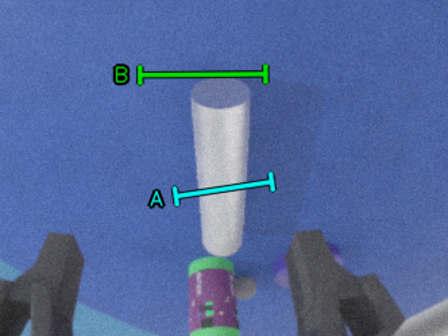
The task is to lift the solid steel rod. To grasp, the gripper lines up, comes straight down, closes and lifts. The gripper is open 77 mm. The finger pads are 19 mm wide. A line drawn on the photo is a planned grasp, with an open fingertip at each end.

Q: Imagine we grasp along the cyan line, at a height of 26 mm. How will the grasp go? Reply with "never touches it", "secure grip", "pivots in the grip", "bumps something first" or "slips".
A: slips
